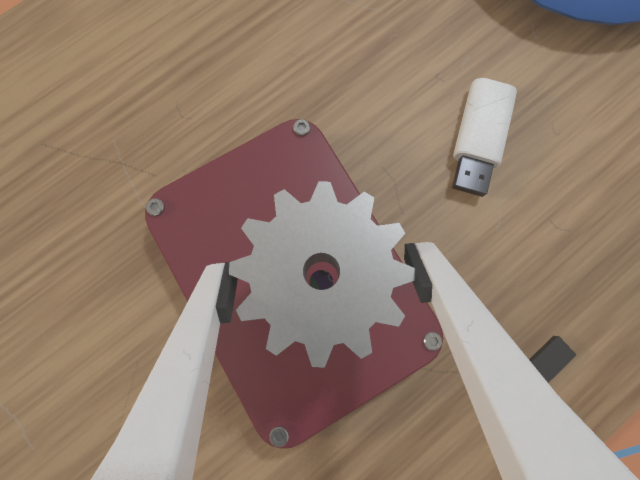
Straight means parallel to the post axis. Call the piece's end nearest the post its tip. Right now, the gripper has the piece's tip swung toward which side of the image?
Right
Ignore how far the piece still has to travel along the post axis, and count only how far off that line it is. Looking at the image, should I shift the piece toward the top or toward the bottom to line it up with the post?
Shift it toward the bottom of the image.
